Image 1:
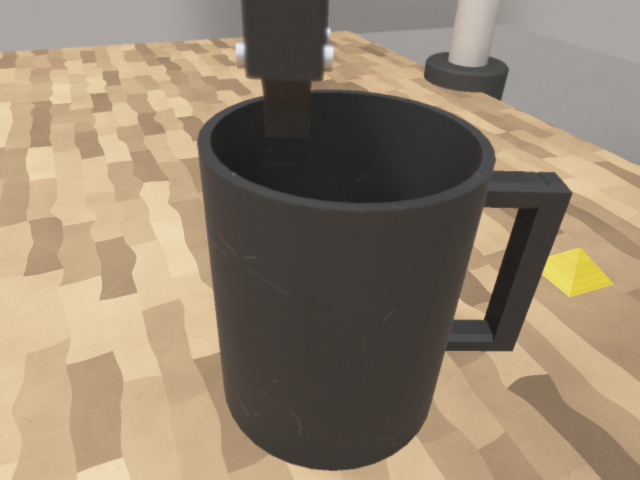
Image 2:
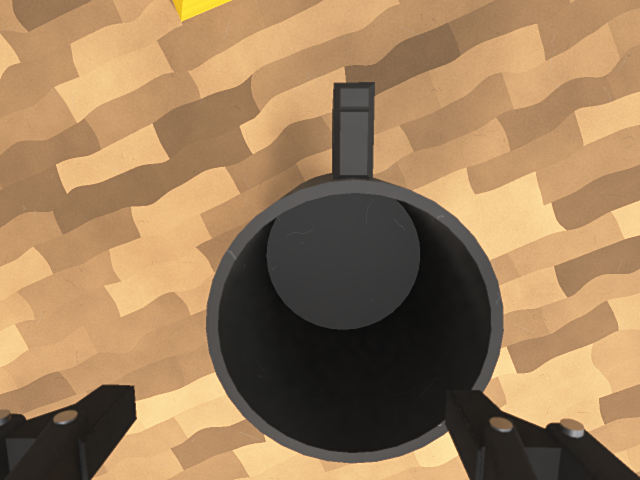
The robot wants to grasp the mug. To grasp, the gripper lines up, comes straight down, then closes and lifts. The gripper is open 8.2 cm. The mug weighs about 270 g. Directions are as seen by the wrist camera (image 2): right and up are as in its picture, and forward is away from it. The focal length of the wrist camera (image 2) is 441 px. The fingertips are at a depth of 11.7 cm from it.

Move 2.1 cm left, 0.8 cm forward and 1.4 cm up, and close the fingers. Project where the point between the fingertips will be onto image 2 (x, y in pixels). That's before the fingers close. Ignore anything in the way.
[215, 345]

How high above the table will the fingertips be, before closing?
10.7 cm

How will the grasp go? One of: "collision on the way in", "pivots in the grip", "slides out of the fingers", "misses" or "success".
misses
